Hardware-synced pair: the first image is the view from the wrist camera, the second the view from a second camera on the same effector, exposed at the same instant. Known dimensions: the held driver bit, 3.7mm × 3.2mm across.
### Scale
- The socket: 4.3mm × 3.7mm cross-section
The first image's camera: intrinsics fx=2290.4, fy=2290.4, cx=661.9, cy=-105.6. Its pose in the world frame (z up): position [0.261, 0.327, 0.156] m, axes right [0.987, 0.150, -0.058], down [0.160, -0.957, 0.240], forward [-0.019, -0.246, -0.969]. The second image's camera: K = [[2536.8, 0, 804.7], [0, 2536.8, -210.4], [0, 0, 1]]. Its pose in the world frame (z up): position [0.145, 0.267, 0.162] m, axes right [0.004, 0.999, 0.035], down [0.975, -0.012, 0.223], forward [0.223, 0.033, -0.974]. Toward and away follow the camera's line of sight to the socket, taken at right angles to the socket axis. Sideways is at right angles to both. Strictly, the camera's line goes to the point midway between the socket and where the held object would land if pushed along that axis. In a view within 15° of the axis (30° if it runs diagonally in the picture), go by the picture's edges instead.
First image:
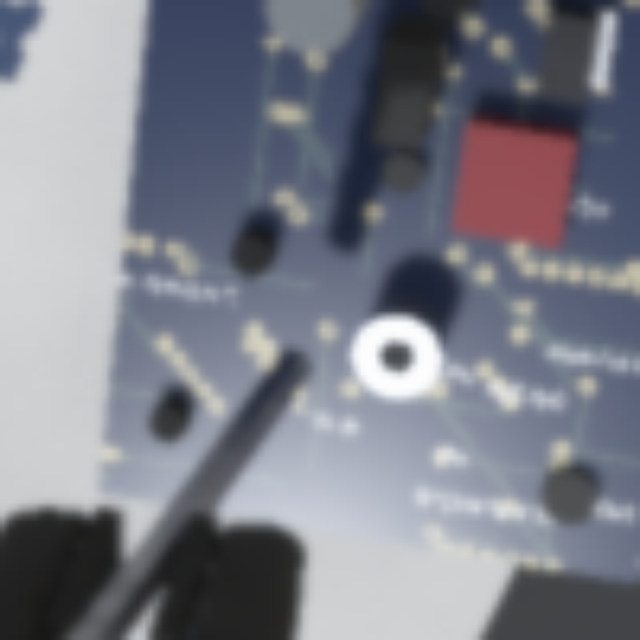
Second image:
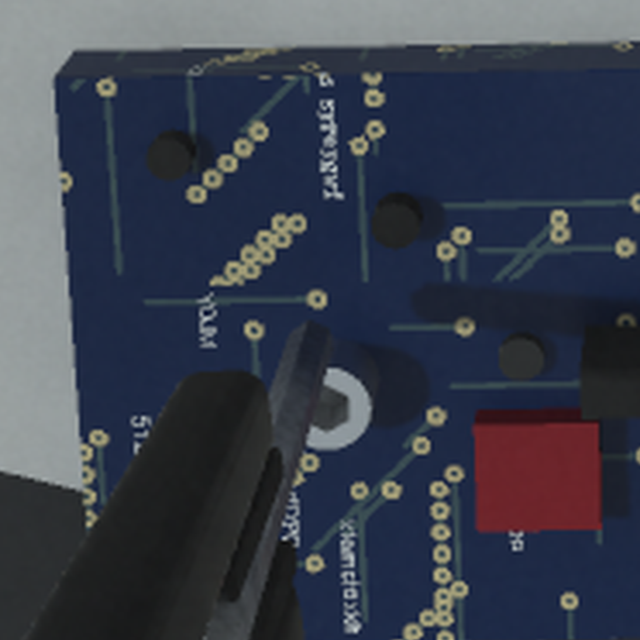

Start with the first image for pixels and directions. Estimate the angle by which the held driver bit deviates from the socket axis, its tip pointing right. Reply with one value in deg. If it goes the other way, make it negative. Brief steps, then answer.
Tip at [293, 365]
30 mm back along its center line: [181, 522]
If it were straight, that would be at [207, 542]
The difference has a component of 31.9 px left
At about 13.45 px/mm, that's 31.9 / 13.45 = 2.4 mm
Its back end leans asin(2.4 / 30) = 5° that way, so its tip points right
Answer: 5
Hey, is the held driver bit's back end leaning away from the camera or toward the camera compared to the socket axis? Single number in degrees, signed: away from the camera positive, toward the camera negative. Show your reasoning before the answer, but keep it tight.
Tip at [293, 365]
30 mm back along its center line: [181, 522]
If it were straight, that would be at [207, 542]
The difference has a component of 7.5 px toward the camera
At about 11.91 px/mm, that's 7.5 / 11.91 = 0.6 mm
Its back end leans asin(0.6 / 30) = 1° that way, so its tip points away from the camera
Answer: -1
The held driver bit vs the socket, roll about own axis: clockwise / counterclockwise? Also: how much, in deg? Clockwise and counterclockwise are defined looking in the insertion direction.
counterclockwise, 4°
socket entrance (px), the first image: [396, 357]
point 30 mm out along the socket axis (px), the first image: [330, 527]
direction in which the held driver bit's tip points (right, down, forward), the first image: [0.12, -0.19, 0.97]
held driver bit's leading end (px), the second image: [311, 340]
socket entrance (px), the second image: [325, 408]
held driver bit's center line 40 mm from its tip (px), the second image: [238, 571]
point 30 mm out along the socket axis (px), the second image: [262, 605]
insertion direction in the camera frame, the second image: [-0.04, -0.22, 0.97]
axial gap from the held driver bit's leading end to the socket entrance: 4.9 mm
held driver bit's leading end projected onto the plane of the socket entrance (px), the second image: [321, 314]
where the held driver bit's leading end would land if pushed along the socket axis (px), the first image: [305, 341]
